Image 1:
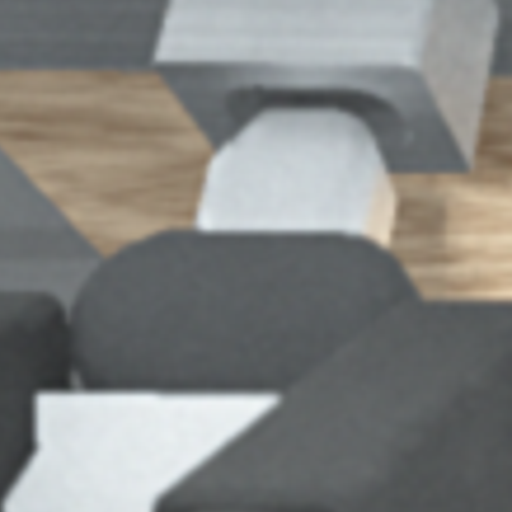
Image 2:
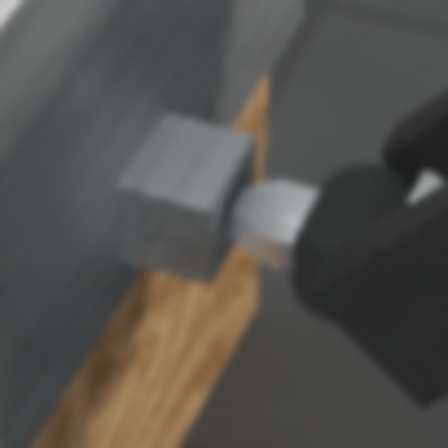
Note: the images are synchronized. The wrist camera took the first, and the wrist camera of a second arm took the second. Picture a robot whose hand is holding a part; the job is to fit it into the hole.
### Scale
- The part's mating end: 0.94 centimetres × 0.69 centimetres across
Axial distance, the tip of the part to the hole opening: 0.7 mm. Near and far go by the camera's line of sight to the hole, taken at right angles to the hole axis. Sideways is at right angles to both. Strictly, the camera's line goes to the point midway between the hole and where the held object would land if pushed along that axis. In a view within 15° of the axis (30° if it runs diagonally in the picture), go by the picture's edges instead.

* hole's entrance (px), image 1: x=318, y=120
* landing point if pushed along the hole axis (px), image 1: x=318, y=120
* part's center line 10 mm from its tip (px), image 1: x=280, y=288
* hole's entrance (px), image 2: x=233, y=210
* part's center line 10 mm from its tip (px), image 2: x=322, y=234
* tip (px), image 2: x=238, y=212
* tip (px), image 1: x=316, y=130
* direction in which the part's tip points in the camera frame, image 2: [-0.90, -0.27, 0.35]

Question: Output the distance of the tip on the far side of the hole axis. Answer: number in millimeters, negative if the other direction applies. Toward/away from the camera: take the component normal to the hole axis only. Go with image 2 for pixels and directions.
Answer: 0.0
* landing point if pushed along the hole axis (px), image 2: x=233, y=210

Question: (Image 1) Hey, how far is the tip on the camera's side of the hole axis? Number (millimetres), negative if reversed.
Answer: 0.0
